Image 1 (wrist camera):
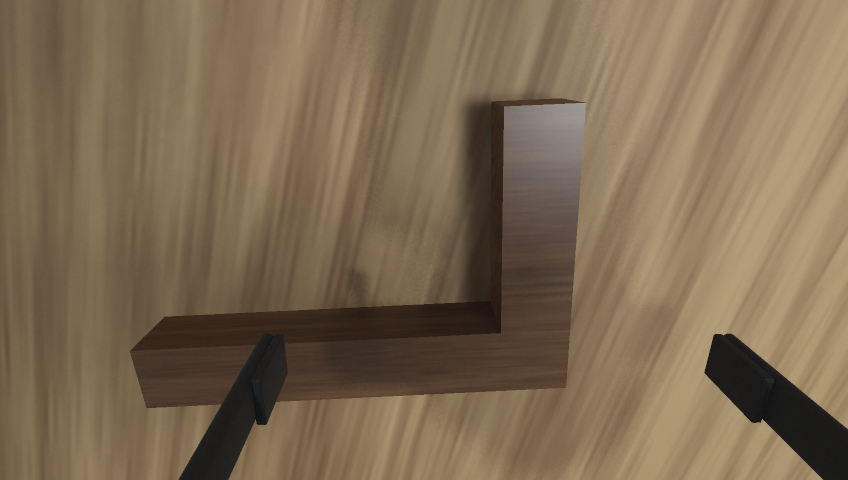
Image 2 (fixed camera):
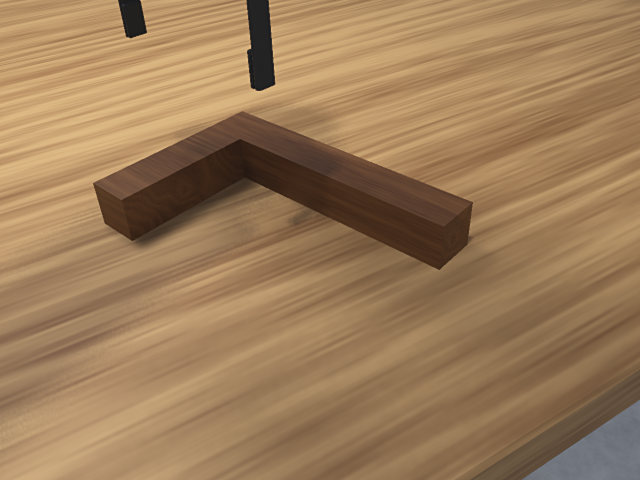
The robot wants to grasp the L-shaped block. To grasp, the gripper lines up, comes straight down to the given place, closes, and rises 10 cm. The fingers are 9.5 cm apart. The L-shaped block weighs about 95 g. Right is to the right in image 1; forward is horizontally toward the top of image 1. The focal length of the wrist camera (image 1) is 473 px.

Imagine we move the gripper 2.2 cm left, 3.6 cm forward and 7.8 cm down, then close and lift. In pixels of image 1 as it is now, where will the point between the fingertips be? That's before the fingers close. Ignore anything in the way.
(405, 143)

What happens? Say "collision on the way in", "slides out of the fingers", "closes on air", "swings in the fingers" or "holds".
collision on the way in
